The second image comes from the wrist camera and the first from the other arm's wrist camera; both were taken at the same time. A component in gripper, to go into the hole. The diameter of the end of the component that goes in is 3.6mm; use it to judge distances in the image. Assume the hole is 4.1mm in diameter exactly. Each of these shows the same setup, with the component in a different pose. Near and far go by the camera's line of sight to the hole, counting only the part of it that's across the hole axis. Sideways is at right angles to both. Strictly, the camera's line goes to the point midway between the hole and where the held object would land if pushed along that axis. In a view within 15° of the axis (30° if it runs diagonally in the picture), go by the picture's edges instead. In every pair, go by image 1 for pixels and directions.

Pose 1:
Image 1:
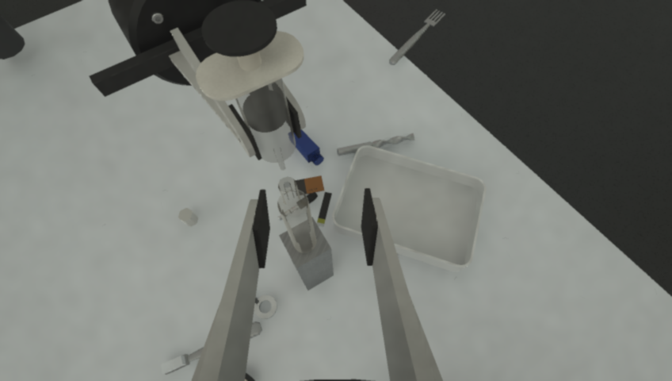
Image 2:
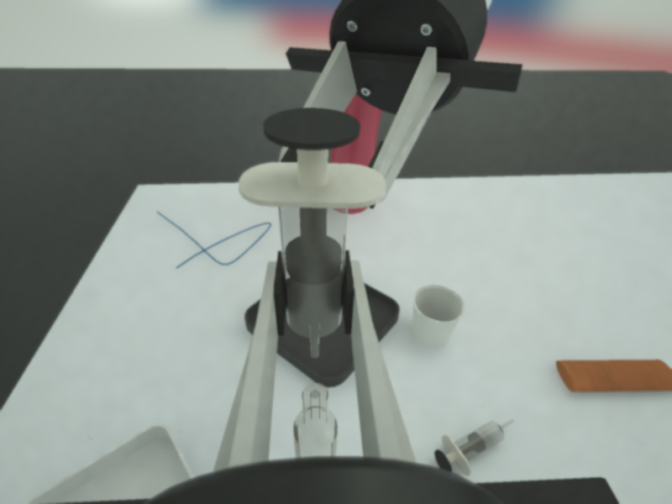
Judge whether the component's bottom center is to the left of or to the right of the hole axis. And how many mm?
0 mm

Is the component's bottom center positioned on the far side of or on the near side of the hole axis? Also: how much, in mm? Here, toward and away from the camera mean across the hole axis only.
2 mm to the near side

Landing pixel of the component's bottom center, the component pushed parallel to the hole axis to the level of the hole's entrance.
(288, 187)

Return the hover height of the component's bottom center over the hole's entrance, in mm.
24

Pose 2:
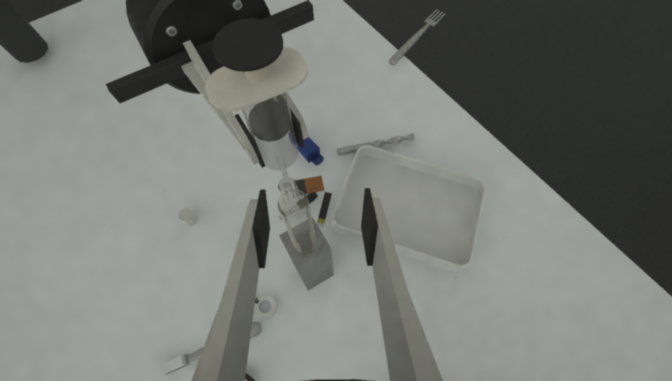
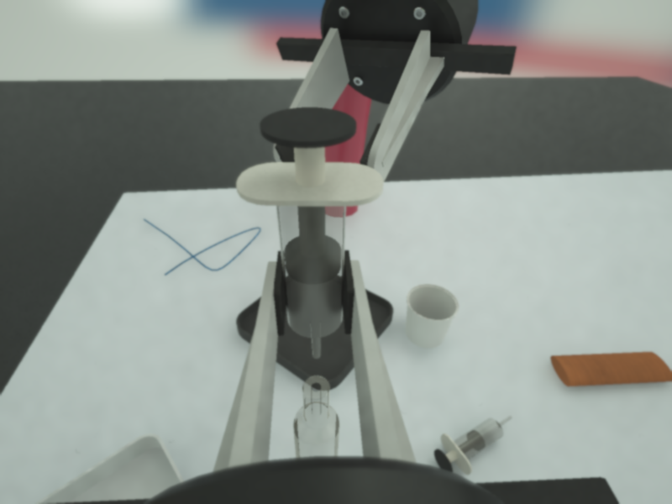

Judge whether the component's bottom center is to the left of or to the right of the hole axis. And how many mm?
0 mm

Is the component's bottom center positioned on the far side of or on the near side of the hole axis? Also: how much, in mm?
3 mm to the near side

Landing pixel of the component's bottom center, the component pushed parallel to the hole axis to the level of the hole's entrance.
(288, 188)

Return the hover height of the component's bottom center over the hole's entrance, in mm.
17

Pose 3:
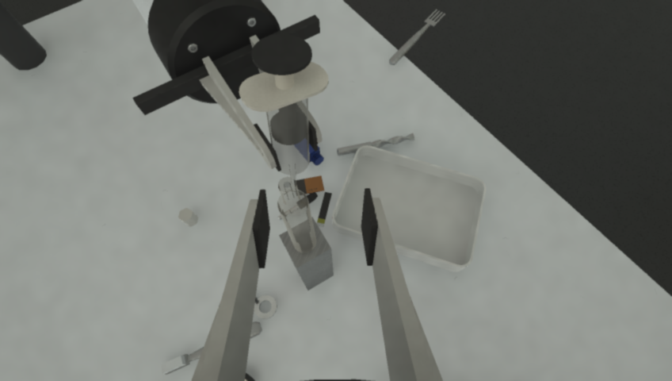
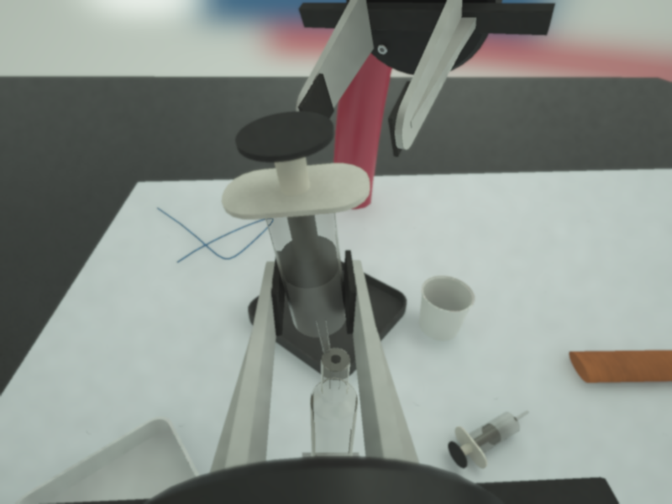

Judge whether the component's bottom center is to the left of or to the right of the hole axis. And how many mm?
4 mm right

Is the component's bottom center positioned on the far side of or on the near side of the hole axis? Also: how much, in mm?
2 mm to the near side

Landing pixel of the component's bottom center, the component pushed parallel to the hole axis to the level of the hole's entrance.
(294, 185)

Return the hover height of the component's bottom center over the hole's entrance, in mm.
2

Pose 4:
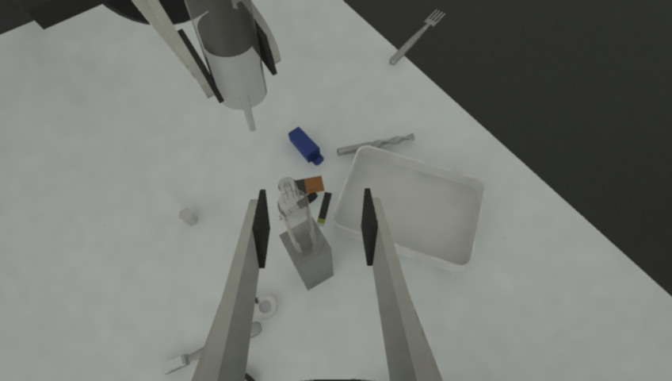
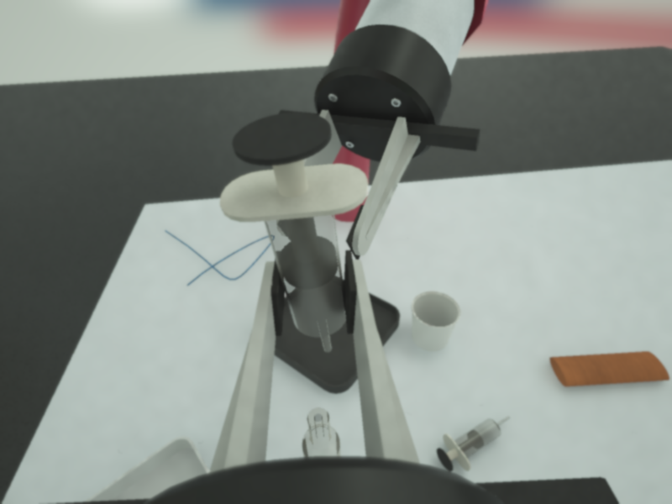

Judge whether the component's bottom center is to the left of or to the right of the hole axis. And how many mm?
7 mm left

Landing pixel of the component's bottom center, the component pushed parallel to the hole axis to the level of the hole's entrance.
(274, 186)

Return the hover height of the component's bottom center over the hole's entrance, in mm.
59
